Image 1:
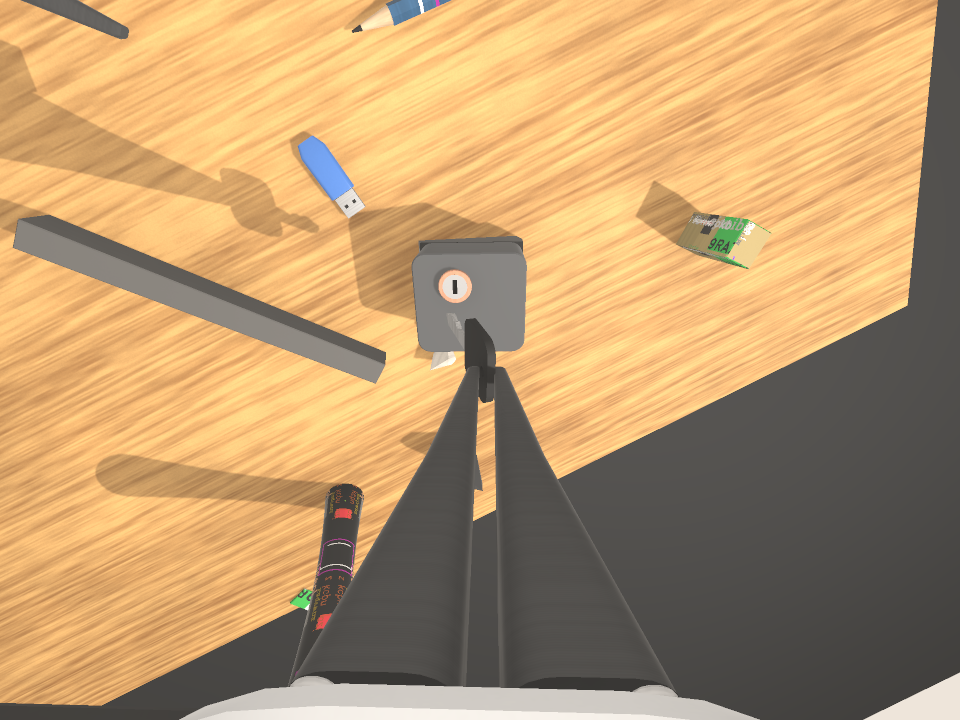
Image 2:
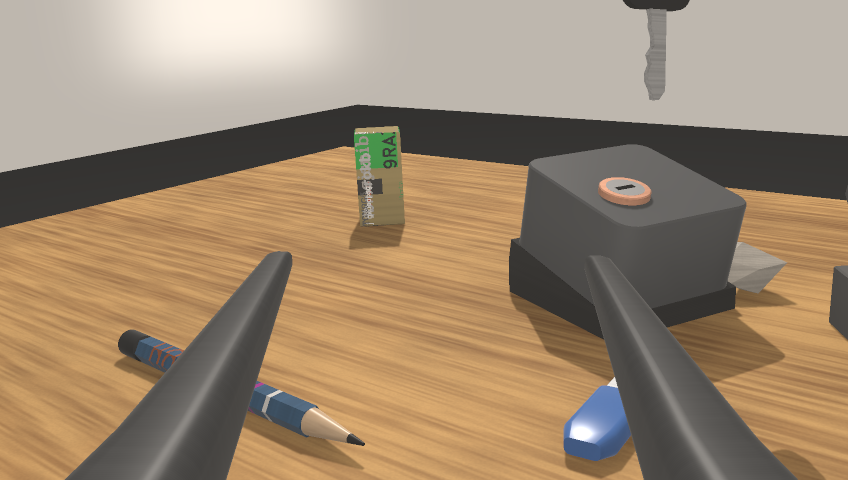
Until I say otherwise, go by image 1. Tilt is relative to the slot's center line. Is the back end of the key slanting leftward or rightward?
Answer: It slants rightward.
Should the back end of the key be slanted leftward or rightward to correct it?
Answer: It should be slanted leftward.
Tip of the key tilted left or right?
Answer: Left
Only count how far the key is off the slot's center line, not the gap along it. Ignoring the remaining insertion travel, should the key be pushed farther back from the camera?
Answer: No.
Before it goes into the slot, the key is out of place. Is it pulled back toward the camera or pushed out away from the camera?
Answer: Pushed out
